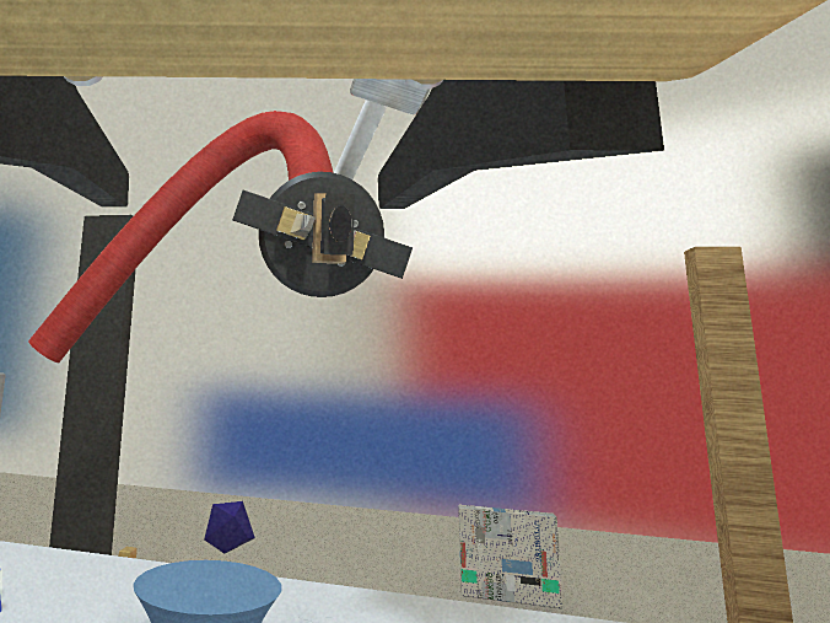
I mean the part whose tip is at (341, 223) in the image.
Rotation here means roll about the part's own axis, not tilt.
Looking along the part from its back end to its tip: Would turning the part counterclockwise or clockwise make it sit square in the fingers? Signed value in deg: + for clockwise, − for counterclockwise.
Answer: -17
